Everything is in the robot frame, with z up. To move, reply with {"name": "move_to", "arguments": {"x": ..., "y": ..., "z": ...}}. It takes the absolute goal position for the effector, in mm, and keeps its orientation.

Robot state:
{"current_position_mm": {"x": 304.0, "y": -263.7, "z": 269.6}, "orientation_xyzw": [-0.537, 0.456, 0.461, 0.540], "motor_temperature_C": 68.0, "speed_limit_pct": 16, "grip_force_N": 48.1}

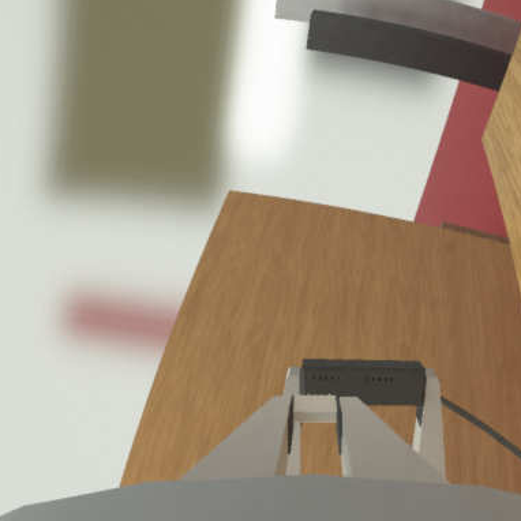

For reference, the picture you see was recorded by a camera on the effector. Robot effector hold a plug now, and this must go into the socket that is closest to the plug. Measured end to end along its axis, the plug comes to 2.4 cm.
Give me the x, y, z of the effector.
{"x": 304.0, "y": -263.7, "z": 269.6}
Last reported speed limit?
16%
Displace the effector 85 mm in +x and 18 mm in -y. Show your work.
Now at {"x": 304.0, "y": -263.7, "z": 269.6}
Move by {"x": 85.0, "y": -18.0, "z": 0.0}
x: 304.0 + 85.0 = 389.0
y: -263.7 - 18.0 = -281.7
z: 269.6 + 0.0 = 269.6
Answer: {"name": "move_to", "arguments": {"x": 389.0, "y": -281.7, "z": 269.6}}
